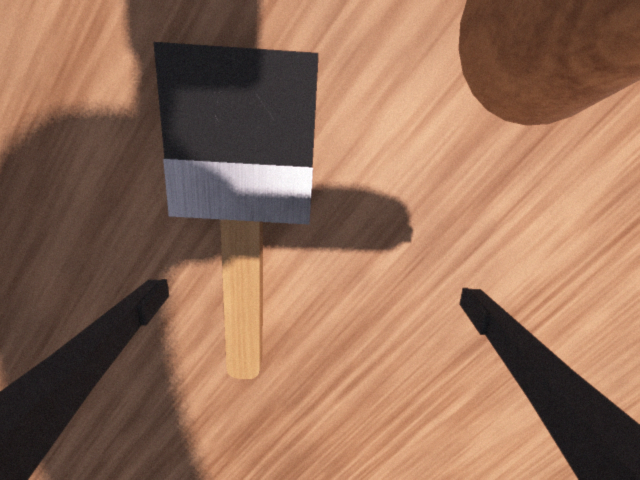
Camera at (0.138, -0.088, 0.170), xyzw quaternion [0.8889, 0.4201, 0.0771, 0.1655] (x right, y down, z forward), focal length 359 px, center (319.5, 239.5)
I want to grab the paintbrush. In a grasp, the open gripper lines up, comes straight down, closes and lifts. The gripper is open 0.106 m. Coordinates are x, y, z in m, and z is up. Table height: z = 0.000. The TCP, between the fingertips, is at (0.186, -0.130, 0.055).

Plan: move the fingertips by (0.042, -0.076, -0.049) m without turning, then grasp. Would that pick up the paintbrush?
No
